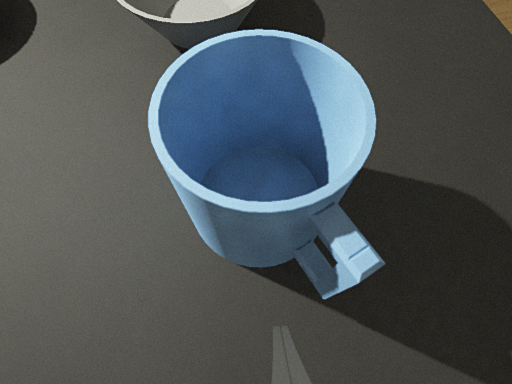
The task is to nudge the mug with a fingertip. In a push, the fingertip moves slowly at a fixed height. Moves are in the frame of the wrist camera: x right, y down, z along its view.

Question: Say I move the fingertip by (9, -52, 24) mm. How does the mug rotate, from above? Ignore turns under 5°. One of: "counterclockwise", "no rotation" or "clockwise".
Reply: counterclockwise

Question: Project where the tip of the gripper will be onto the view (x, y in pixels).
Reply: (294, 197)

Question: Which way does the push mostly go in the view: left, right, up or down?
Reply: up

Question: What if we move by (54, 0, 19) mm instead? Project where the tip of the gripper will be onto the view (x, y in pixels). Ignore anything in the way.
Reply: (399, 316)

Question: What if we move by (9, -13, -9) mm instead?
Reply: (307, 312)
